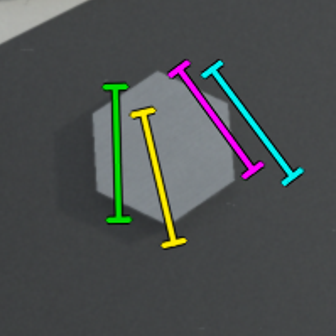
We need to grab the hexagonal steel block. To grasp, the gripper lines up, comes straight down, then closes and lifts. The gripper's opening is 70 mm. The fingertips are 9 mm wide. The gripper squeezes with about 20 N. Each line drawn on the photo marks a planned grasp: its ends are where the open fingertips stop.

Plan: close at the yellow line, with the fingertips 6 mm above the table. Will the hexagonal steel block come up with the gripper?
No
